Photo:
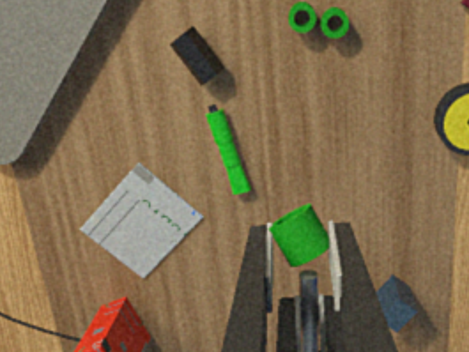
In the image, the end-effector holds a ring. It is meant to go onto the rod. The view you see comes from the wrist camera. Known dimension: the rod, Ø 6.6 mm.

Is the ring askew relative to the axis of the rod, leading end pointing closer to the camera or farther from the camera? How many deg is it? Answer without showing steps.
closer, 16°
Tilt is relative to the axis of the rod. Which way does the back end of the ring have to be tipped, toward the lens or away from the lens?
Toward the lens
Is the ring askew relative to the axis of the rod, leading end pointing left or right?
right
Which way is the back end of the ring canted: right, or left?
It's canted left.
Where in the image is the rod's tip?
(308, 274)
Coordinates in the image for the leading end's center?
(311, 254)
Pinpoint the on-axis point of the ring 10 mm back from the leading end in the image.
(296, 229)
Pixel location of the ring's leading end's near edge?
(308, 262)
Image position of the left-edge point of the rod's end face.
(298, 274)
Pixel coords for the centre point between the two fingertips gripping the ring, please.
(300, 237)
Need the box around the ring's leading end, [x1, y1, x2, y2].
[290, 241, 332, 267]
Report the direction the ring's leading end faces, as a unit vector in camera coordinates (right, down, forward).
[0.50, 0.84, 0.19]
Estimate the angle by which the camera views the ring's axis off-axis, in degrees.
77°
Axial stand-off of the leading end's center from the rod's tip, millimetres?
7.3 mm
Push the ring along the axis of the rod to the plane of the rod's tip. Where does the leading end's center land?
(311, 272)
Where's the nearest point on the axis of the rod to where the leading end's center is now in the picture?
(308, 256)
